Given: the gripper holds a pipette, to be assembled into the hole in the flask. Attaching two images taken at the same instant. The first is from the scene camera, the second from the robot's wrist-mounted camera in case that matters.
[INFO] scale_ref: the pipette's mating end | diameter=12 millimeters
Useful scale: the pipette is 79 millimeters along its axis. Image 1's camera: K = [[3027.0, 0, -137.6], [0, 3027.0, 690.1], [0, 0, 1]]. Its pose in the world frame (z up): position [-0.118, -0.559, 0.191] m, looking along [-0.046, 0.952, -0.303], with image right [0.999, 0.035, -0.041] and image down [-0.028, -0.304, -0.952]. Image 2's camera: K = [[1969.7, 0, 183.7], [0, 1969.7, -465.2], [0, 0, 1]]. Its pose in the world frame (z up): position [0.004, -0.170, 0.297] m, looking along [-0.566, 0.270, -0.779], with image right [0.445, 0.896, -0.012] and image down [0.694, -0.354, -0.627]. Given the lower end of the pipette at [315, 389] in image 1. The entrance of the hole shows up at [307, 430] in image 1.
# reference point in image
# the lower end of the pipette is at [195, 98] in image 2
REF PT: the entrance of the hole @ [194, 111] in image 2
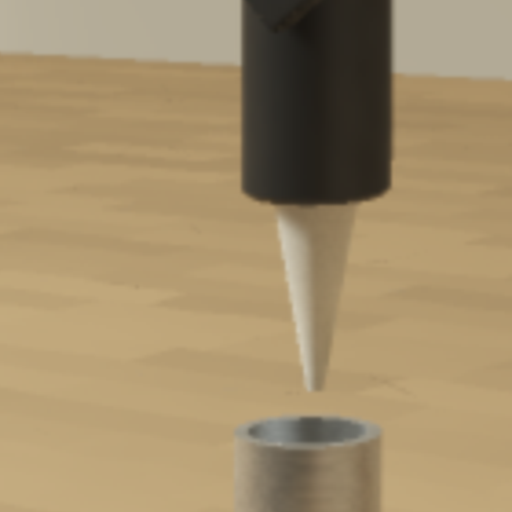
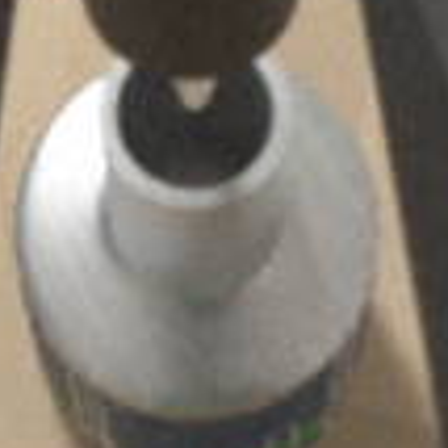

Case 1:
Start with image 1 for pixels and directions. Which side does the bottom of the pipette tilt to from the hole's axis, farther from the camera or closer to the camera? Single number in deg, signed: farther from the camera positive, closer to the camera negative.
0

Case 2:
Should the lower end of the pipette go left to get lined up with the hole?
Yes

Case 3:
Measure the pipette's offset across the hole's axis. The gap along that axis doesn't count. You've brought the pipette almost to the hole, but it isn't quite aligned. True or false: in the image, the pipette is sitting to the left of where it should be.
False

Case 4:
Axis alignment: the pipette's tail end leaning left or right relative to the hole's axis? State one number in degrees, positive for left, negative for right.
0

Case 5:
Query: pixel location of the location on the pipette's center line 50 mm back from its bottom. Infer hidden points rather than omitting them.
[316, 32]

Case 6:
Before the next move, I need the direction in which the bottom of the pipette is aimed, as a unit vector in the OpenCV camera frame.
[0.04, 0.95, 0.31]

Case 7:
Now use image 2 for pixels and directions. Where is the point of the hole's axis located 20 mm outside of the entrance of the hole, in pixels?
[192, 31]

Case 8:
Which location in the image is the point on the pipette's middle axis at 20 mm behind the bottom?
[191, 15]

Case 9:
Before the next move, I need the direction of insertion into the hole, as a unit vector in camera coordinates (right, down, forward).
[0.01, 0.63, 0.78]

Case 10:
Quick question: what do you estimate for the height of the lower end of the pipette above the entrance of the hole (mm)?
6.1 mm

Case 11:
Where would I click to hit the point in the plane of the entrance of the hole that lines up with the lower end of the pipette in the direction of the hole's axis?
[195, 121]

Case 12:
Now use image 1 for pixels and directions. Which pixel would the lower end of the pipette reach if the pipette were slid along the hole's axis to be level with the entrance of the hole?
[315, 431]
